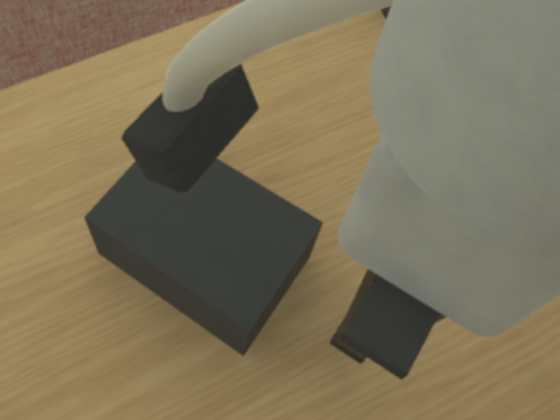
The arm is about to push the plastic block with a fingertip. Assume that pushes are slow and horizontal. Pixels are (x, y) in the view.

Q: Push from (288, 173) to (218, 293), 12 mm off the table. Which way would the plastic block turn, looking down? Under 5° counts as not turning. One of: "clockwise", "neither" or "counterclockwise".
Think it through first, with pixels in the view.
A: In the view, it goes mostly down.
The center of mass is at (203, 238). Projected to the push's height, it's at (203, 246).
The push's line passes right of the center of mass.
Pushing down, right of the center of mass, turns it clockwise.
Answer: clockwise
